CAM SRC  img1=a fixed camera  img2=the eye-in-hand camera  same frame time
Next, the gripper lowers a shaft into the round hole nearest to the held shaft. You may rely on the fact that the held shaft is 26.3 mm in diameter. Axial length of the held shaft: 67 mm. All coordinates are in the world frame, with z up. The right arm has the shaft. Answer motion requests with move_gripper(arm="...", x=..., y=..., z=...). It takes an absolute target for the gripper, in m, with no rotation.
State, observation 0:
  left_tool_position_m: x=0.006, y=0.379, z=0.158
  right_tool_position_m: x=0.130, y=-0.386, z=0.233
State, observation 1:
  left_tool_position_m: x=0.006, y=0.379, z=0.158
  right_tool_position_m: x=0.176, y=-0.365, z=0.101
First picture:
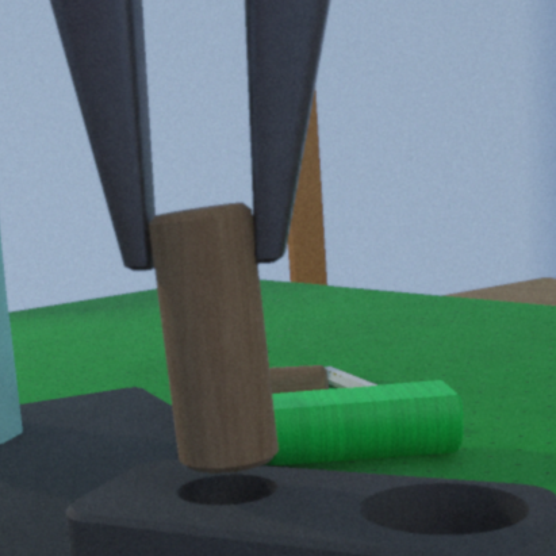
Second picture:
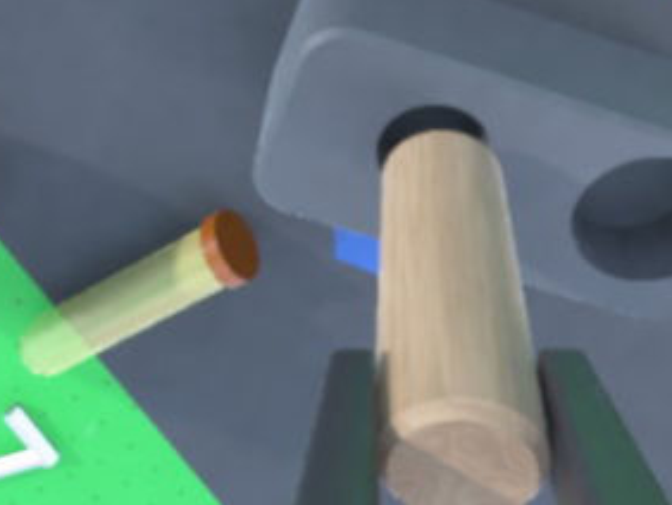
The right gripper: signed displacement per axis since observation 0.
x=0.046, y=0.021, z=-0.132
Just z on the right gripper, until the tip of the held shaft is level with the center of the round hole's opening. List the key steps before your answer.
Now at x=0.176, y=-0.365, z=0.101
Move by x=0.000, y=0.000, z=-0.008
x: 0.176 + 0.000 = 0.176
y: -0.365 + 0.000 = -0.365
z: 0.101 - 0.008 = 0.093
=> move_gripper(arm="right", x=0.176, y=-0.365, z=0.093)
